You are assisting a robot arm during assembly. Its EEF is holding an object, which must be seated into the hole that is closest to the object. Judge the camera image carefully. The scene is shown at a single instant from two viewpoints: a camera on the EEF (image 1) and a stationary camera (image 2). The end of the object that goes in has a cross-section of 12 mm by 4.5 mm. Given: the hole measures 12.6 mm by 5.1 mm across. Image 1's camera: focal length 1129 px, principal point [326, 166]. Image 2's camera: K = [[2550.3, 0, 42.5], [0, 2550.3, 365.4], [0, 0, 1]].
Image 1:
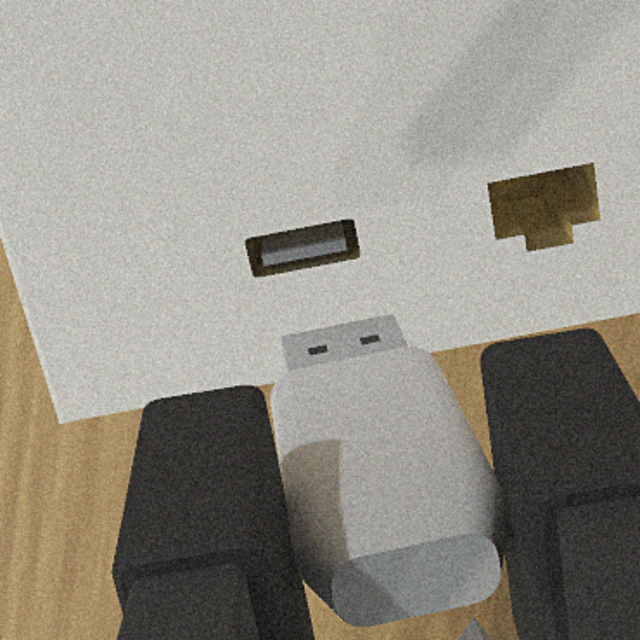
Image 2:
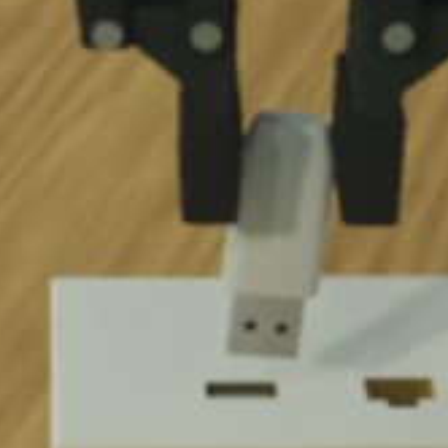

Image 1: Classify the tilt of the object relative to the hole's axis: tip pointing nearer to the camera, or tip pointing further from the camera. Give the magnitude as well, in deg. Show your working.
Tip at [340, 343]
30 mm back along its center line: [387, 489]
If it were straight, that would be at [363, 526]
The difference has a component of 32.6 px nearer to the camera
At about 10.54 px/mm, that's 32.6 / 10.54 = 3.1 mm
Its tail end leans asin(3.1 / 30) = 6° that way, so its tip points further from the camera
Answer: further, 6°

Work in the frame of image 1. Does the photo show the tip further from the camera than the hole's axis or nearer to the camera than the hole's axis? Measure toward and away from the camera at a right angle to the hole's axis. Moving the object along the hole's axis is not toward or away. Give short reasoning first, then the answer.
Image 1: tip at [340, 343], hole at [303, 248]
Image 2: tip at [261, 351], hole at [241, 389]
Let g be the gap along the axis, d the offset away from image 1's camera, and s the offset to the right in image 1
s ≈ 3.0 mm
In image 1 it looks 10.2 mm out along the axis: 0.41 g + 0.91 d - 0.03 s = 10.2
In image 2 it looks 6.6 mm out along the axis: 0.84 g - 0.54 d = 6.6
Solving: g = 11.7 mm, d = 6.0 mm
Answer: further

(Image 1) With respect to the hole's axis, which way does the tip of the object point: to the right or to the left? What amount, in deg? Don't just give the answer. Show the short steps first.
Tip at [340, 343]
30 mm back along its center line: [387, 489]
If it were straight, that would be at [363, 526]
The difference has a component of 27.4 px to the right
At about 12.6 px/mm, that's 27.4 / 12.6 = 2.2 mm
Its tail end leans asin(2.2 / 30) = 4° that way, so its tip points to the left
Answer: left, 4°

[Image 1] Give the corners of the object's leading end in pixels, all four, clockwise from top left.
[280, 335], [393, 312], [399, 351], [288, 374]

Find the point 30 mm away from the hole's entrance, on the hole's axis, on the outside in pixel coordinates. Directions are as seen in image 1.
[312, 387]

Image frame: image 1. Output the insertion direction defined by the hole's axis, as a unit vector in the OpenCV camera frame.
[-0.05, -0.34, 0.94]

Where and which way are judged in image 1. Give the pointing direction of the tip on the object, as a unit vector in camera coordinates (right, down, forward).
[-0.11, -0.23, 0.97]

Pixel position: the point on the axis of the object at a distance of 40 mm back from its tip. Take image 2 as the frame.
[290, 131]

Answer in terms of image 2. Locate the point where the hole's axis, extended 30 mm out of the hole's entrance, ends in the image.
[248, 239]

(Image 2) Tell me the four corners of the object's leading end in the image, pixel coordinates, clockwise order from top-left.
[225, 343], [295, 348], [297, 360], [226, 354]

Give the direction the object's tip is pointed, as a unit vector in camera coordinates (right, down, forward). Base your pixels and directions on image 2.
[-0.08, 0.89, 0.45]

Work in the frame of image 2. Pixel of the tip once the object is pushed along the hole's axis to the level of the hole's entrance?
[258, 409]

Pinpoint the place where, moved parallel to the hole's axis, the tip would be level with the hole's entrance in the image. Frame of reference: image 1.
[334, 293]
